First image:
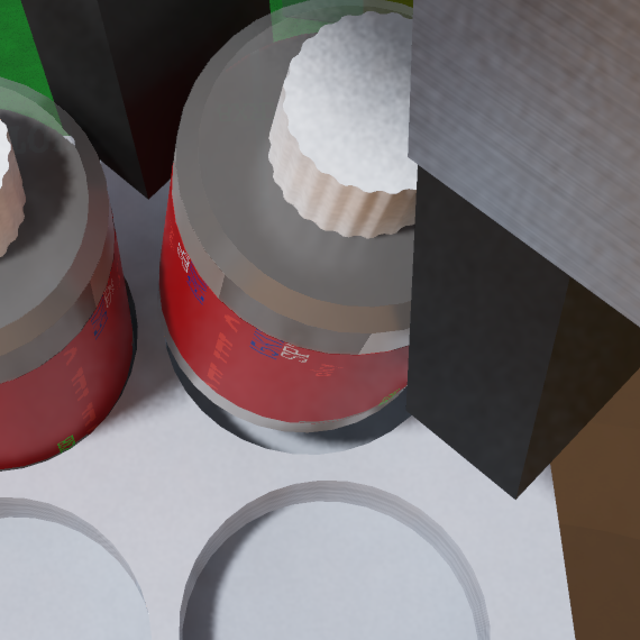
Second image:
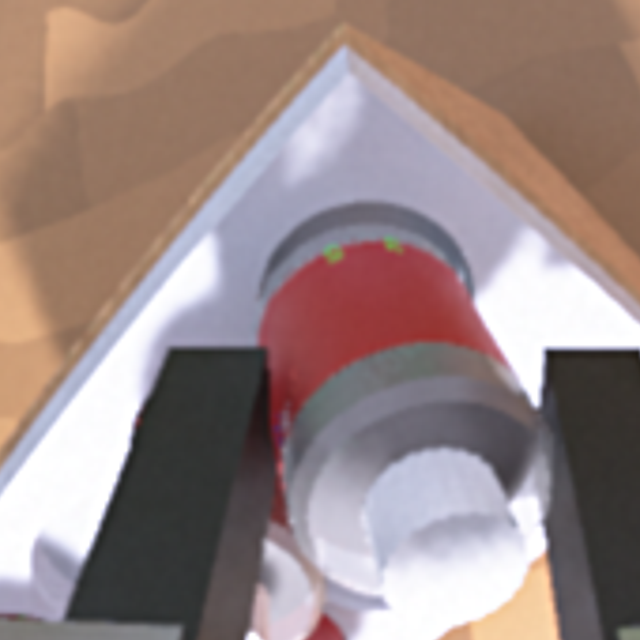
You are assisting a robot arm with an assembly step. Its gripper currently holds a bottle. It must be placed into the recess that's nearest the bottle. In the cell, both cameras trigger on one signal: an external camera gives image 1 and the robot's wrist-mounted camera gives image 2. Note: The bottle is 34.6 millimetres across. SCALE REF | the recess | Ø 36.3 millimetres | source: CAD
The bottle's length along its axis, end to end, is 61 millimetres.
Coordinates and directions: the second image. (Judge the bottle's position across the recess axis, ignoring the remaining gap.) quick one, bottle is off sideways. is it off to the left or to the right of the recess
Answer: to the left

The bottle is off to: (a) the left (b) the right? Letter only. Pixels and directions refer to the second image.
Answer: a

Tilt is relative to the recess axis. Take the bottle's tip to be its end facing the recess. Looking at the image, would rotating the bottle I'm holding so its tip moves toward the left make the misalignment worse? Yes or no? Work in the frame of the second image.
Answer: Yes

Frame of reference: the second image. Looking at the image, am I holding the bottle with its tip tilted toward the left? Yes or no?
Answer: Yes

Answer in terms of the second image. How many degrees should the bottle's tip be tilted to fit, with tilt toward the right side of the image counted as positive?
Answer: 7°
